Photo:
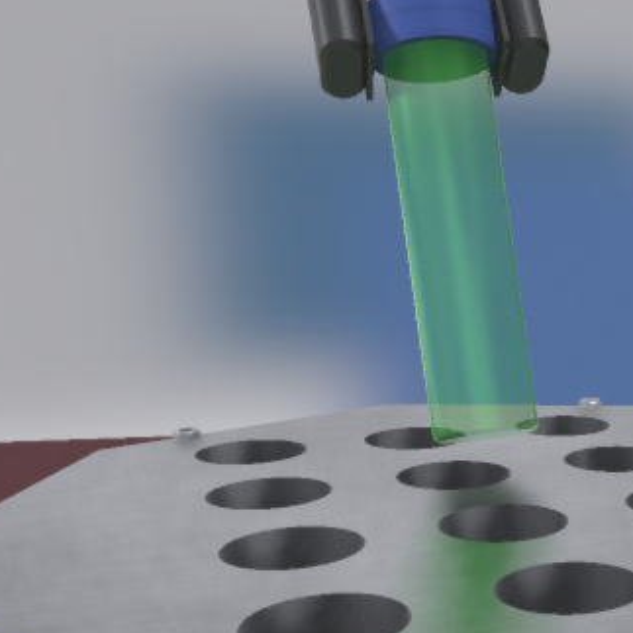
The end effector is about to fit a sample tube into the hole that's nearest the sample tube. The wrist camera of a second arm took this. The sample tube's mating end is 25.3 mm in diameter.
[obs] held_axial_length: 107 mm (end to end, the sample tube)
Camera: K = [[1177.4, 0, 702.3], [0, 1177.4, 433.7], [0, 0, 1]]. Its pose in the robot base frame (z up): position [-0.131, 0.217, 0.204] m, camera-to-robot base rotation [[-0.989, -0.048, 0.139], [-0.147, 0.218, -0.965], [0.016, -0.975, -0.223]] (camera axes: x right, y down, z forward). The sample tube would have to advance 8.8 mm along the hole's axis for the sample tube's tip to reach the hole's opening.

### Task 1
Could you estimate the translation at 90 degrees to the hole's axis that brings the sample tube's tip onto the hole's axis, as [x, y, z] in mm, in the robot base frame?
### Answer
[7.0, 4.3, 0.0]
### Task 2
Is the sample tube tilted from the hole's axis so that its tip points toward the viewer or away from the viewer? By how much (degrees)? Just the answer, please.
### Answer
toward, 17°
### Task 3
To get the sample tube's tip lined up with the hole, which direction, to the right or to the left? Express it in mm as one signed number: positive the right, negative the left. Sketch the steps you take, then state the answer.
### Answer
Tip at (486, 436), hole at (454, 474)
Gap along the axis ≈ 8.8 mm
Pushed straight in, it lands at (487, 471)
Its miss has a component of 33.8 px to the right
Scale that way ≈ 4.21 px/mm
Offset = 33.8 / 4.21 = 8.0 mm
Final answer: -8.0
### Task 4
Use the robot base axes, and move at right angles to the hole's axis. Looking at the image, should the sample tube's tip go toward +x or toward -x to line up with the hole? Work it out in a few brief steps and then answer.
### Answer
Move to the right ≈ -8.0 mm, along [-0.94, -0.34, 0.00]
Move away from the viewer ≈ -1.7 mm, along [0.34, -0.94, 0.00]
x: -8.0 × -0.94 + -1.7 × 0.34 = 6.9 mm
Final answer: +x
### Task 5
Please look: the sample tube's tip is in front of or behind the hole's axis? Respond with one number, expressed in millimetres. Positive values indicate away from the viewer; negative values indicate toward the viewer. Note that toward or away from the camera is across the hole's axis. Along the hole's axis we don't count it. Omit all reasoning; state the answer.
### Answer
1.7
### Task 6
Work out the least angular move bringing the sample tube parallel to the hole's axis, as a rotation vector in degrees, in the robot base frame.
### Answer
[-14, -11, 0]
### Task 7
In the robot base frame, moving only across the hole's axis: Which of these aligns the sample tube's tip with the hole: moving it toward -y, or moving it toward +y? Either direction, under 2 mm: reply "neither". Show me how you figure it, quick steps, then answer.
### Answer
Move to the right ≈ -8.0 mm, along [-0.94, -0.34, 0.00]
Move away from the viewer ≈ -1.7 mm, along [0.34, -0.94, 0.00]
y: -8.0 × -0.34 + -1.7 × -0.94 = 4.3 mm
Final answer: +y
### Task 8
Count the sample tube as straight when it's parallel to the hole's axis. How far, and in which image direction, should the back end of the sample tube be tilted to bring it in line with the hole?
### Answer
6° to the right
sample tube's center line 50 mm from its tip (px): (458, 233)
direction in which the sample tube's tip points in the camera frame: [0.15, 0.99, -0.05]
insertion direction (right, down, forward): [-0.02, 0.97, 0.22]
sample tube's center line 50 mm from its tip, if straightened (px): (481, 227)
